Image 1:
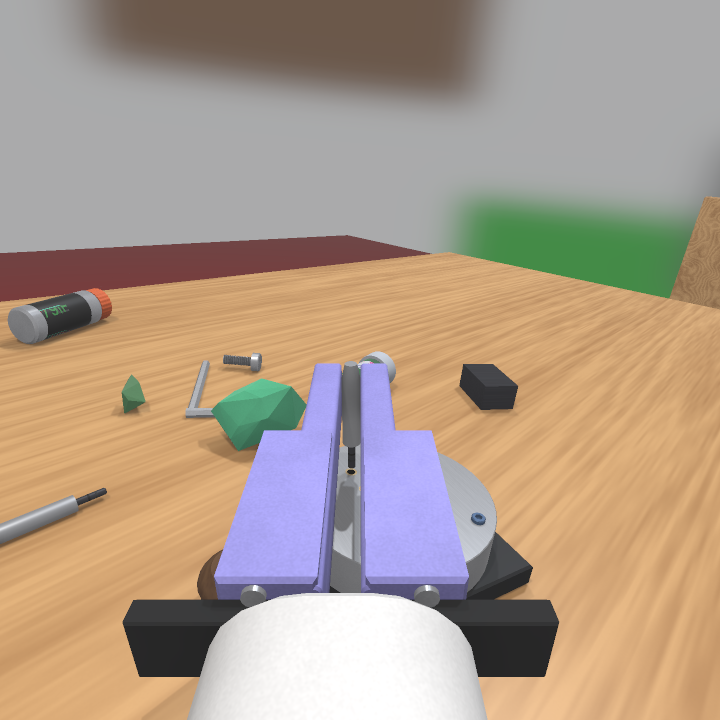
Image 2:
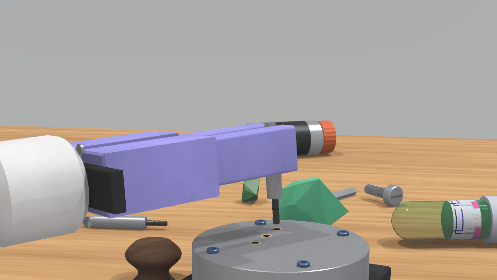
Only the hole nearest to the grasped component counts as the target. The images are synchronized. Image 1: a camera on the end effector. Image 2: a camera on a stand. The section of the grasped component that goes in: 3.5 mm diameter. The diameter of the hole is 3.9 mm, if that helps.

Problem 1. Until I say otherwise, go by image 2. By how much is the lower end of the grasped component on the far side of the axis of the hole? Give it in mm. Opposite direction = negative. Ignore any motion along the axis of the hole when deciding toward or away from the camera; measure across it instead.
-0.2
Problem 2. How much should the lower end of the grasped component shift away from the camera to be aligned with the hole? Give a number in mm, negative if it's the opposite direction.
0.2
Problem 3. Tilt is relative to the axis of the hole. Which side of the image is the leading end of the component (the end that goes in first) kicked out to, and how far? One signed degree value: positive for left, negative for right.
-4°
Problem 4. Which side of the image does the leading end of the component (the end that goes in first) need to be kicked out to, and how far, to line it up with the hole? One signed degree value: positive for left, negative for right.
4°
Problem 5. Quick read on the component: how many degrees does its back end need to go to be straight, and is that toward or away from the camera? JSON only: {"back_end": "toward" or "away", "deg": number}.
{"back_end": "toward", "deg": 3}
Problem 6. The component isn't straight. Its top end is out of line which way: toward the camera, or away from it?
away
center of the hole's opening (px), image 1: (351, 471)
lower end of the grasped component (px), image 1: (351, 467)
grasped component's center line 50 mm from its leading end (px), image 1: (350, 371)
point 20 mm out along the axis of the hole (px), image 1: (354, 435)
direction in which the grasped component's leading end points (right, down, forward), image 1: [0.00, 0.91, 0.41]
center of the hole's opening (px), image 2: (276, 229)
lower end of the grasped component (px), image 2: (276, 223)
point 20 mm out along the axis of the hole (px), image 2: (277, 192)
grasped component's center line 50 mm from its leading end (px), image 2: (270, 129)
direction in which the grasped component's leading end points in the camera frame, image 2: [0.07, 0.99, 0.12]
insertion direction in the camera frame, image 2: [-0.01, 0.99, 0.17]
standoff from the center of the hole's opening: 2.9 mm
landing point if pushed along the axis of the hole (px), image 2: (276, 229)
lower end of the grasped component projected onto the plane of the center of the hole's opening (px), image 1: (351, 472)
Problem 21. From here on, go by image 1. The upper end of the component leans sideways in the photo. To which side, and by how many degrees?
Left, 5°
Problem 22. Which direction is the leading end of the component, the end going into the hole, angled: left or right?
right
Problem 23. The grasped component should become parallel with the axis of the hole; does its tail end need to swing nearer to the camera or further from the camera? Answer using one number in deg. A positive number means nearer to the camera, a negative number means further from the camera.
-2
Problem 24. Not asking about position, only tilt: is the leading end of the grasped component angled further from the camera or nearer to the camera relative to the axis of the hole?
further
